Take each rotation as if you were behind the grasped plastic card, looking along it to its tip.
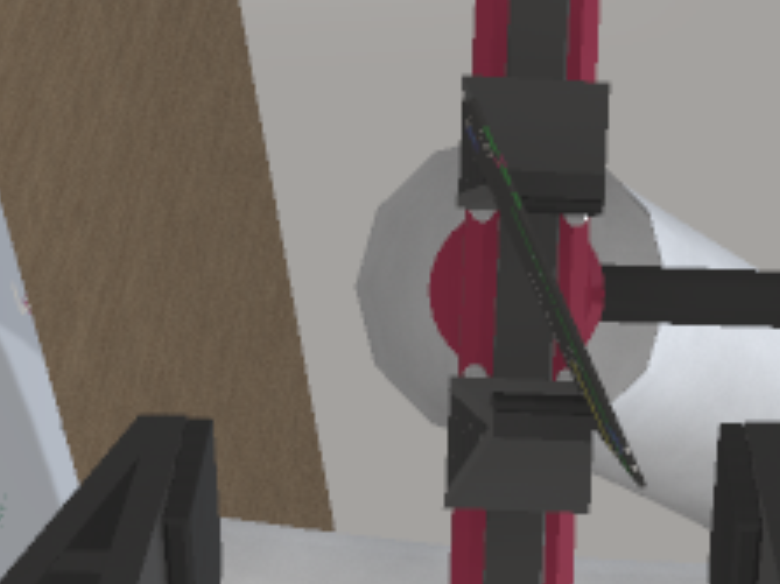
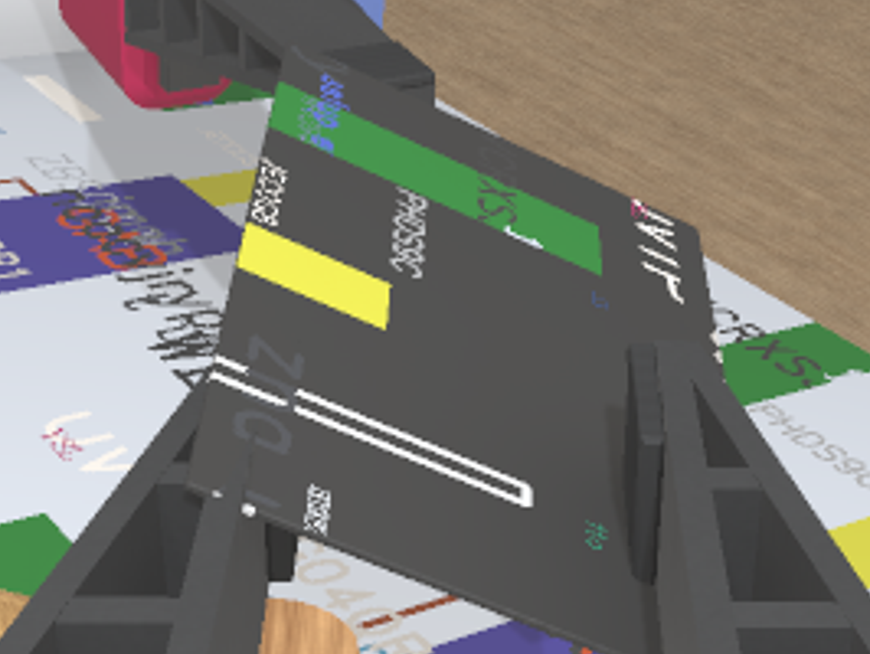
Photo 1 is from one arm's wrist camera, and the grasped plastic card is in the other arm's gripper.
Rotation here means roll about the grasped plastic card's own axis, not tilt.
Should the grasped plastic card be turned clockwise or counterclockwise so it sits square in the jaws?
counterclockwise
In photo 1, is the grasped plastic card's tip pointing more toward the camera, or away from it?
toward
